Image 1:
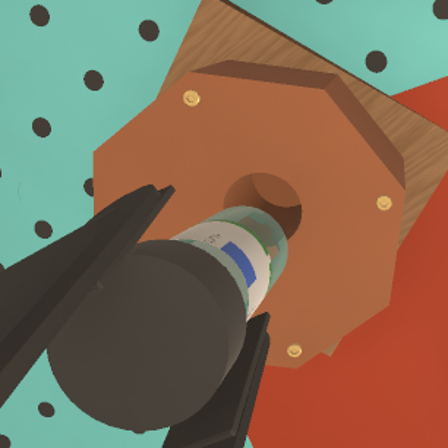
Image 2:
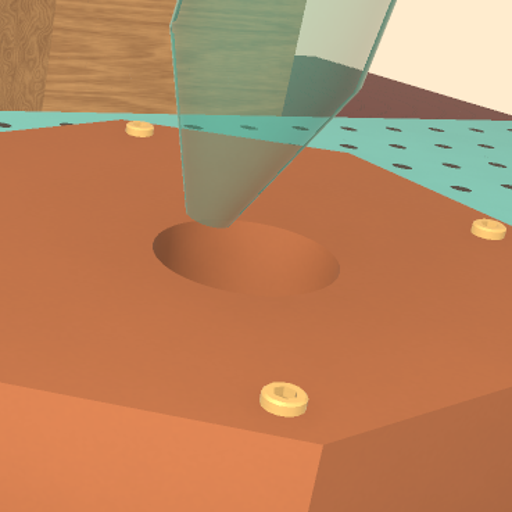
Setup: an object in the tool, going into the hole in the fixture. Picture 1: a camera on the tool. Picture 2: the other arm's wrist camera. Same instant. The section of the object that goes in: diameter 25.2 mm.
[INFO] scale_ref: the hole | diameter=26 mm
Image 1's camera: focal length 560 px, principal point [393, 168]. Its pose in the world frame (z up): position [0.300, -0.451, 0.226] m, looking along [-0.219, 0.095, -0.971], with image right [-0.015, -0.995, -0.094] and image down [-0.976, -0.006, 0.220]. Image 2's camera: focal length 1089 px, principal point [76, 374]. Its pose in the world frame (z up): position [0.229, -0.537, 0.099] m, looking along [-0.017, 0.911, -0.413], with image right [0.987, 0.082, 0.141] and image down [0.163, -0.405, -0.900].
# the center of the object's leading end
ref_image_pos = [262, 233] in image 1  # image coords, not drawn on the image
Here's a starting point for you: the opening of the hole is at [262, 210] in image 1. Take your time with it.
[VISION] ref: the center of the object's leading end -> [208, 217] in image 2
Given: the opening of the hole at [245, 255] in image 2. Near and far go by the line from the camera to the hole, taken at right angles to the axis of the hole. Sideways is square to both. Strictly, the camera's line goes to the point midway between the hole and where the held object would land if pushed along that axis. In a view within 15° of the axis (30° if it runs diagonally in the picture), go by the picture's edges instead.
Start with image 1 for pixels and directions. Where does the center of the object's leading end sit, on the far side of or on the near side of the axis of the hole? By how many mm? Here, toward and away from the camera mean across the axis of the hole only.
far side, 4.6 mm
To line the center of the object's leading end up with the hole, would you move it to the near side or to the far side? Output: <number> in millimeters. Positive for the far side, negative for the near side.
-4.6
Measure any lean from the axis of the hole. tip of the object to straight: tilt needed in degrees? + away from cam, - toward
-9°
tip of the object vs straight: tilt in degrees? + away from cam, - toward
+9°
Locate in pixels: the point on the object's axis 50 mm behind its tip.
[212, 277]
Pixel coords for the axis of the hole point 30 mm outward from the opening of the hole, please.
[238, 248]
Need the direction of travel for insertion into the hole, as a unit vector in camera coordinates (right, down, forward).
[0.00, -0.27, 0.96]
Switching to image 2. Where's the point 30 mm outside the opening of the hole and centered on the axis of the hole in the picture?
[282, 33]
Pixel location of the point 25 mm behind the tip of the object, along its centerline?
[271, 36]
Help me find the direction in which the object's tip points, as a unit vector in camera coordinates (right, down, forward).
[-0.26, 0.83, 0.50]
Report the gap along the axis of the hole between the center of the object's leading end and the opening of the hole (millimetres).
5.1 mm
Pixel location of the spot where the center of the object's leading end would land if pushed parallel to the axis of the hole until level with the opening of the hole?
[203, 252]
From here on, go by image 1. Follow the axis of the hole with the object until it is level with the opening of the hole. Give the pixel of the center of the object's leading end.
[265, 227]
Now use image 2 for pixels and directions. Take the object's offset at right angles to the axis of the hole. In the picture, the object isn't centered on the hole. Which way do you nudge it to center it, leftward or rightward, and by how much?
Rightward, 5.9 mm
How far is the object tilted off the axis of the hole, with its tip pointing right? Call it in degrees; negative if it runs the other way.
-11
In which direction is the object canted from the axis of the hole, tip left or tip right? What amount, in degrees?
left, 11°
